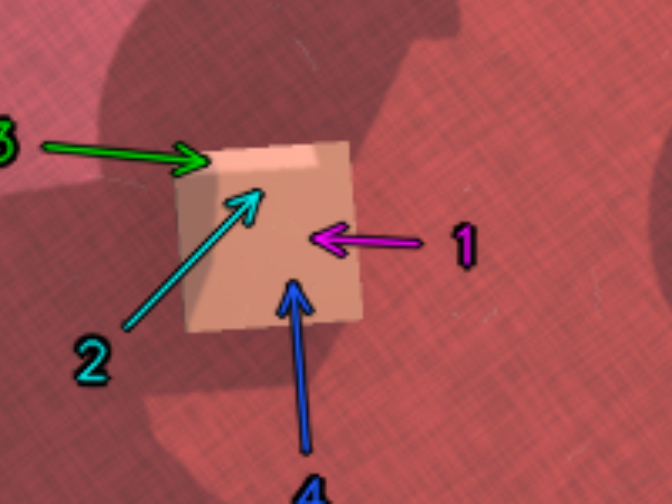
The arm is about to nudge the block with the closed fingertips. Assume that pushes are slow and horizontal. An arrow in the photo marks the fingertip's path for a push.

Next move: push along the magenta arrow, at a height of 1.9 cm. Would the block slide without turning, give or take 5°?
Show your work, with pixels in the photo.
The push goes from [418, 243] to [316, 238].
In the photo, it goes mostly left.
The center of mass is at [263, 240].
The push's line passes through the center of mass.
Pushing left, through the center of mass, slides it with almost no turn.
Answer: Yes
